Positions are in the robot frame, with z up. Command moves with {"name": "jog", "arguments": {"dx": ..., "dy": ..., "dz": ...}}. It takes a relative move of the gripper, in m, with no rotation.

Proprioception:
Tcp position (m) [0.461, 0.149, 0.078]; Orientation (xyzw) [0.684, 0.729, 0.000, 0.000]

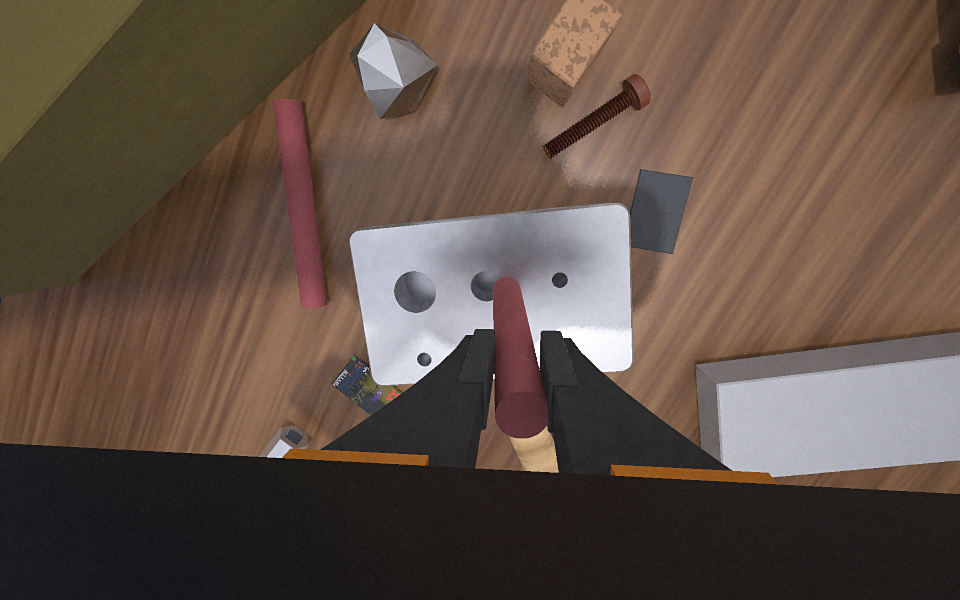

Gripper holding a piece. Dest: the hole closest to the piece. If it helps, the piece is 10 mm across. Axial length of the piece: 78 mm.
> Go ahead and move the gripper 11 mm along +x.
{"name": "jog", "arguments": {"dx": 0.011, "dy": 0.000, "dz": 0.000}}
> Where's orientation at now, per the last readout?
[0.684, 0.729, 0.000, 0.000]
